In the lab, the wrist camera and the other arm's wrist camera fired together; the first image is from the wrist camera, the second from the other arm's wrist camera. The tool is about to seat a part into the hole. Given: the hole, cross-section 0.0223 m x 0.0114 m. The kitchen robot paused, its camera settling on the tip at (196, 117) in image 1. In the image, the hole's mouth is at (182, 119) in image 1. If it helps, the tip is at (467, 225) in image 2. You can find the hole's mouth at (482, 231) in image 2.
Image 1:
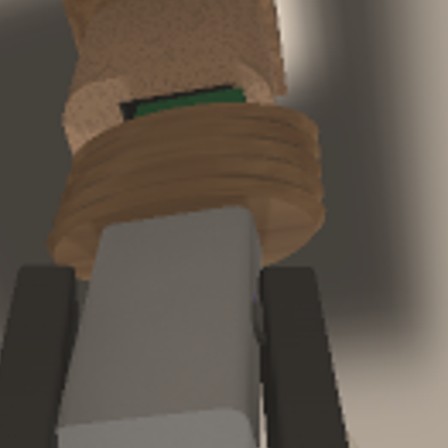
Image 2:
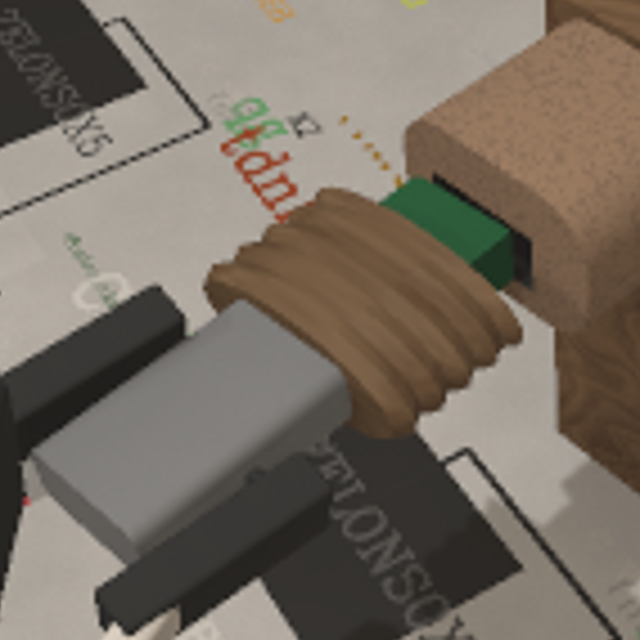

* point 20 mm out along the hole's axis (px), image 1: (178, 176)
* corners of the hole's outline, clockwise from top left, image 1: (122, 104), (230, 86), (240, 133), (136, 150)
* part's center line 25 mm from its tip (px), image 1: (187, 192)
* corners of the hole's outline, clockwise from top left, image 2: (435, 175), (528, 240), (530, 288), (439, 222)
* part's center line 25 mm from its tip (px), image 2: (359, 307)
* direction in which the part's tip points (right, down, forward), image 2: [0.69, -0.54, 0.49]
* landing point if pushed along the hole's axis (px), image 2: (469, 223)
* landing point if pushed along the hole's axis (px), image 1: (196, 116)
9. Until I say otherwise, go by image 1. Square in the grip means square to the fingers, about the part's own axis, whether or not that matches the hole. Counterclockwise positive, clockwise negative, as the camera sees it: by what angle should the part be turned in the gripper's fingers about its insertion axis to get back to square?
-15.5°
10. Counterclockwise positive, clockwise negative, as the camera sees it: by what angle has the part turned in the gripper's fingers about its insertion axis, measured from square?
15.5°
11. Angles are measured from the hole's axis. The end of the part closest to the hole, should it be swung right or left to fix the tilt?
It should be swung left.
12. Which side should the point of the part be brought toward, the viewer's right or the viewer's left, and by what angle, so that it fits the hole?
The viewer's left, 2.5°
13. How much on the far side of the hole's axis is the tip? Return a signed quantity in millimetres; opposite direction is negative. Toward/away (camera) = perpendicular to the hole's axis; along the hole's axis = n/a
-1.0
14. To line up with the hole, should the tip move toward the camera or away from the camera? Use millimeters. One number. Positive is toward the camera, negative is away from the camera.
-1.0
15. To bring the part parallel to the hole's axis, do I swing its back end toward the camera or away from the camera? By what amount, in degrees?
0.4 deg toward
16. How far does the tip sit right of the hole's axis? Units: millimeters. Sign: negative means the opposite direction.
3.0
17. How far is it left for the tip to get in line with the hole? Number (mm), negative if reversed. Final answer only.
3.0
